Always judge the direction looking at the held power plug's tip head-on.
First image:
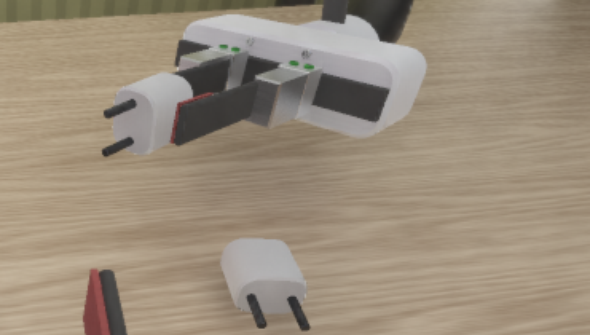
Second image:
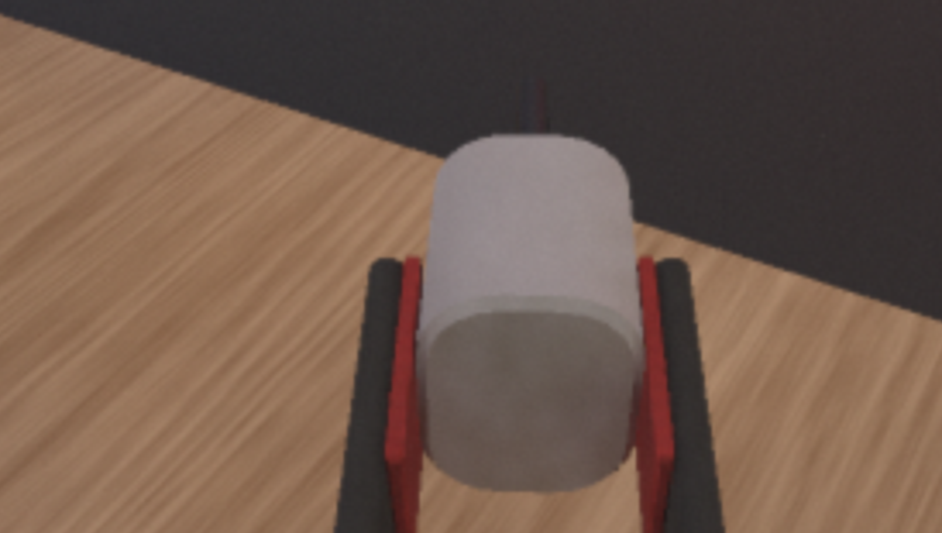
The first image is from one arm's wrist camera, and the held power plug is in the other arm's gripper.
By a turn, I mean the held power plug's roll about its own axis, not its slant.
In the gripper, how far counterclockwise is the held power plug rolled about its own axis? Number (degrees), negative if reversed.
+1
